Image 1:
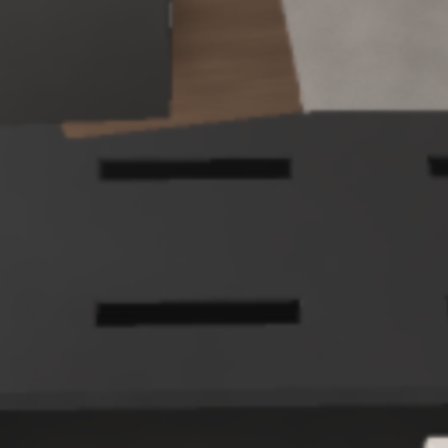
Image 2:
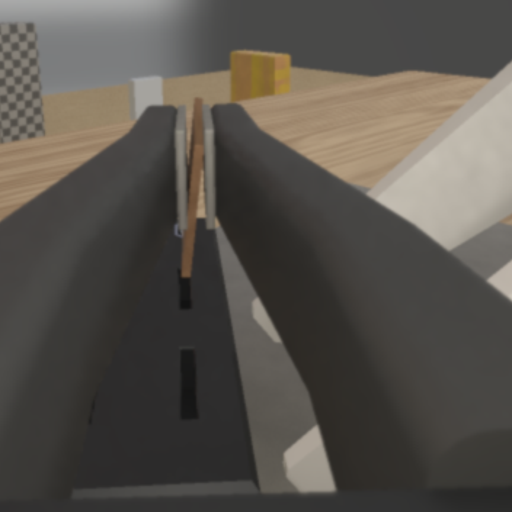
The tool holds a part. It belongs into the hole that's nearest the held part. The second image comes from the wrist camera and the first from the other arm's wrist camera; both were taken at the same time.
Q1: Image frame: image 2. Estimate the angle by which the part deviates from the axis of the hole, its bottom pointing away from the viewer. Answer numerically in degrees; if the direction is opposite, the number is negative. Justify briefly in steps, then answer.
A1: If it were straight, the part would be seen about 65° from end-on
It's seen about 54° from end-on
Its top leans 65 - 54 = 11° toward the viewer, so its bottom points away from the viewer
Answer: 11
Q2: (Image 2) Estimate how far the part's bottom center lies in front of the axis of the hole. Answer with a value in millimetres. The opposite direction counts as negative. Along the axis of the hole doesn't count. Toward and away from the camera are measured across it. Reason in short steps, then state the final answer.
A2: Image 2: bottom at [186, 242], hole at [188, 379]
Image 1: bottom at [183, 119], hole at [199, 311]
Let g be the gap along the axis, d the offset away from image 2's camera, and s the offset to the right in image 2
s ≈ 0.7 mm
In image 2 it looks 33.9 mm out along the axis: 0.8 g + 0.6 d = 33.9
In image 1 it looks -1.9 mm across the axis (right is positive): 1.0 d + 0.01 s = -1.9
Solving: g = 43.8 mm, d = -1.9 mm
Answer: 1.9
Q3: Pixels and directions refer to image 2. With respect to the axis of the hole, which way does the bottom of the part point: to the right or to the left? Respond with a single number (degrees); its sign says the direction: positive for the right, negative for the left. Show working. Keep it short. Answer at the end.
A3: Bottom at [186, 242]
30 mm back along its center line: [196, 142]
If it were straight, that would be at [183, 134]
The difference has a component of 12.7 px to the right
At about 3.96 px/mm, that's 12.7 / 3.96 = 3.2 mm
Its top leans asin(3.2 / 30) = 6° that way, so its bottom points to the left
Answer: -6
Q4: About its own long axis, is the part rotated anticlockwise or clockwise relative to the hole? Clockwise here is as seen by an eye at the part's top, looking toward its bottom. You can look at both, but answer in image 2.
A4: Clockwise
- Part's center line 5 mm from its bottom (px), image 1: [175, 94]
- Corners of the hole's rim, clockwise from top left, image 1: [97, 301], [300, 298], [302, 321], [96, 324]
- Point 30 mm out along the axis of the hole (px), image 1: [199, 185]
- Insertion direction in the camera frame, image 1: [0.00, 0.50, 0.86]
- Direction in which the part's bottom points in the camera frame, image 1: [0.19, 0.40, 0.90]
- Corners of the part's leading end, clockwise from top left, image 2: [183, 212], [190, 213], [190, 277], [181, 277]
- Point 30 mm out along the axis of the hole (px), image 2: [185, 285]
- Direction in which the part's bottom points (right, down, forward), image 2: [-0.09, 0.91, 0.41]
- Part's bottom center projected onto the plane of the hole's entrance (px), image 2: [190, 383]
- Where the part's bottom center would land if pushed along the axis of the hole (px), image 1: [187, 315]
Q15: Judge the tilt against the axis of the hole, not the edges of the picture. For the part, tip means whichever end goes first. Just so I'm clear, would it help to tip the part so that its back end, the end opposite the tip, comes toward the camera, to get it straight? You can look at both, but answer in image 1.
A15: No
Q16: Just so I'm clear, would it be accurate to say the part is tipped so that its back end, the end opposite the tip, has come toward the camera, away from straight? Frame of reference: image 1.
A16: Yes
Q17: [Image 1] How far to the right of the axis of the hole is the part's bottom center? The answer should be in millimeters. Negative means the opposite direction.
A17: -1.9
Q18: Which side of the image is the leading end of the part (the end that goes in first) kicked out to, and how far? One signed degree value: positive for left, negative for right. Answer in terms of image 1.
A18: -11°
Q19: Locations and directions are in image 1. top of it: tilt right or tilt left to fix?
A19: right
